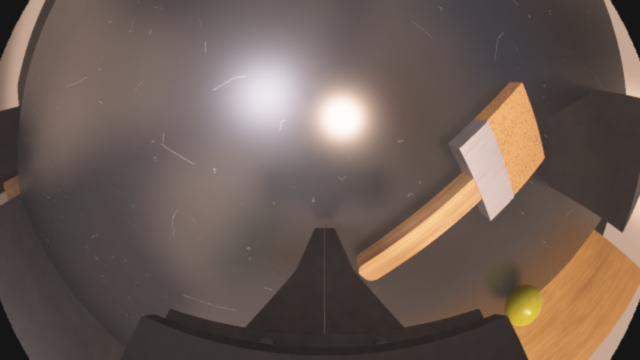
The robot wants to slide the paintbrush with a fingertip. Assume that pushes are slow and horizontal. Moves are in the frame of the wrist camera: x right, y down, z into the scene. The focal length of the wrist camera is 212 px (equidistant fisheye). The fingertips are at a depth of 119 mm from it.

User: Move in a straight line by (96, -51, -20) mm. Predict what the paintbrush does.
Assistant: It slides, and turns clockwise by about 15° (seen from above).
